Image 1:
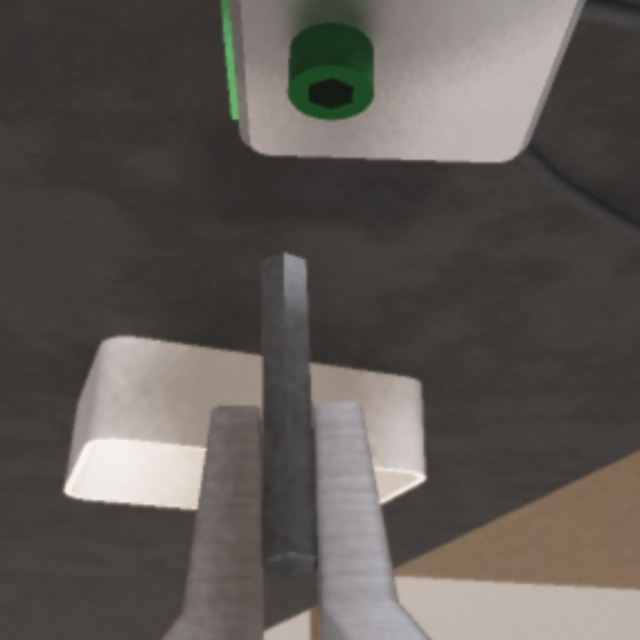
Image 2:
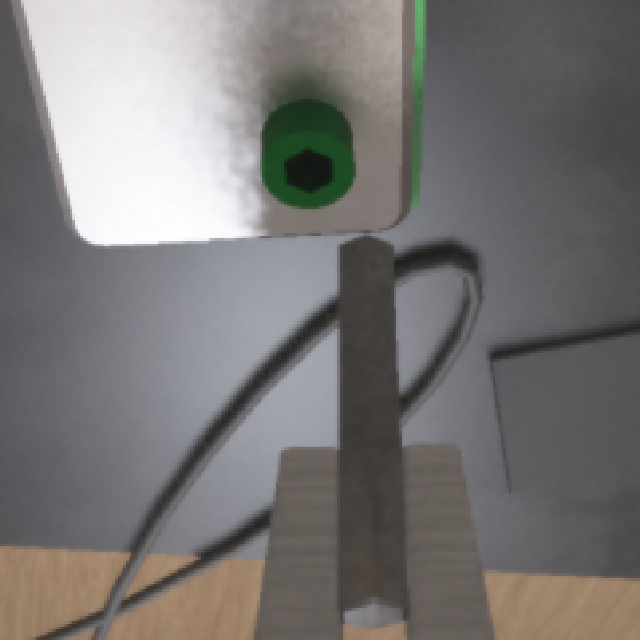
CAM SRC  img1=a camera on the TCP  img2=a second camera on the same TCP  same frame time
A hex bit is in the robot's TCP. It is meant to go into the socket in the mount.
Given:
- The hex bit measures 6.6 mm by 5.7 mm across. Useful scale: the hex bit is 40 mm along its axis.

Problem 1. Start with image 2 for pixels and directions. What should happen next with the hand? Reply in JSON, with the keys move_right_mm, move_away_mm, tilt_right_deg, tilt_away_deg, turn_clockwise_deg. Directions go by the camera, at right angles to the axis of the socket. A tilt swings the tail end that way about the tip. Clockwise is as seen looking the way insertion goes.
{"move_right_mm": -5.9, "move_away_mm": 5.9, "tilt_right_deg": 3, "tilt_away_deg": -11, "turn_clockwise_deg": 0}
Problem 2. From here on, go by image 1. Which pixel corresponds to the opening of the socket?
(330, 94)
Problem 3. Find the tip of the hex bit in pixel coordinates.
(283, 265)
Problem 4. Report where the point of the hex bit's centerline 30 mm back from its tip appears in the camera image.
(288, 479)
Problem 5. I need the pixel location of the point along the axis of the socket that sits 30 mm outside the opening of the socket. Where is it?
(328, 288)
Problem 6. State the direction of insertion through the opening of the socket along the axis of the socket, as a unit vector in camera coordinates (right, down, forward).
[0.01, -0.87, 0.49]
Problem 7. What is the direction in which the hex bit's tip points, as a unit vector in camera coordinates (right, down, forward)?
[-0.06, -0.77, 0.64]
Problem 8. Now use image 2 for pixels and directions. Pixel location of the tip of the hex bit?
(366, 251)
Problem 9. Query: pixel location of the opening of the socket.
(308, 171)
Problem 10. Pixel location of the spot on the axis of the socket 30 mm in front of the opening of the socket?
(317, 335)
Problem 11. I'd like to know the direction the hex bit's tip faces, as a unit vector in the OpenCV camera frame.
[-0.06, -0.77, 0.64]
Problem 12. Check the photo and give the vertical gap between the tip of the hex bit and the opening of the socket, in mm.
23.9 mm
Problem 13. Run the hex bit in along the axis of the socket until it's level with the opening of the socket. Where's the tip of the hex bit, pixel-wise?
(352, 129)
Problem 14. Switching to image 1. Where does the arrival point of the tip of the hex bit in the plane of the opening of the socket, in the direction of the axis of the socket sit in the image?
(290, 119)
